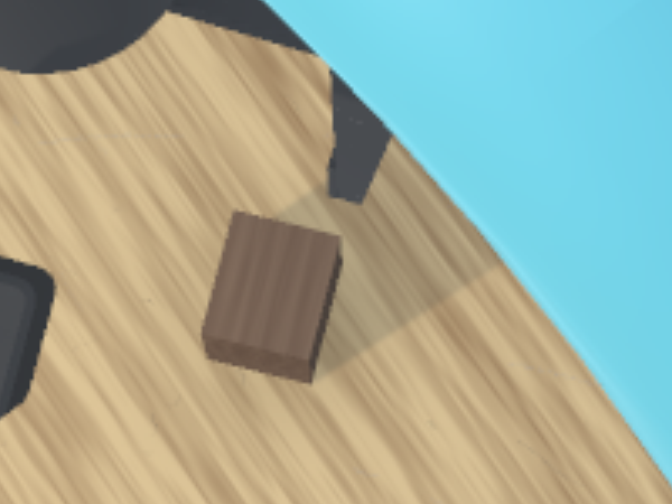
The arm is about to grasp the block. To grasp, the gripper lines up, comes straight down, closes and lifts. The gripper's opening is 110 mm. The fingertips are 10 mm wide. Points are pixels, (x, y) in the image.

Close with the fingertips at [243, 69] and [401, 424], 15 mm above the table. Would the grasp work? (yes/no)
no
